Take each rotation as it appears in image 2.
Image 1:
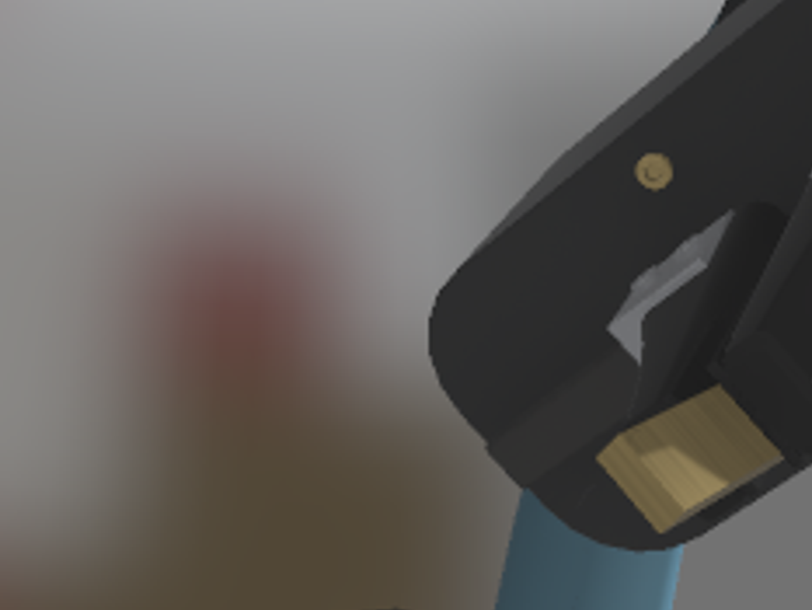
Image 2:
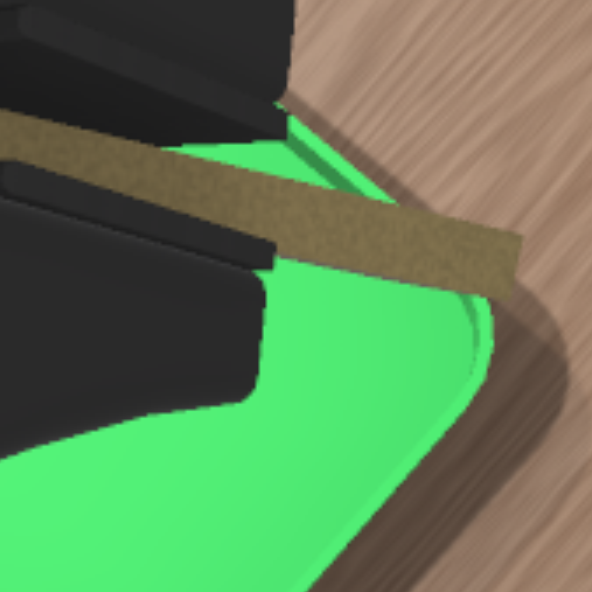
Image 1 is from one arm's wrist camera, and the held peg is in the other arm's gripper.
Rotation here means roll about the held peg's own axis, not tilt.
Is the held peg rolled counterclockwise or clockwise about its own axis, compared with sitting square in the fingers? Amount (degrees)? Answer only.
Clockwise, 9°
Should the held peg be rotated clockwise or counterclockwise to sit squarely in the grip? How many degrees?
Counterclockwise, 9°
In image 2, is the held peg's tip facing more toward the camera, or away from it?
Away
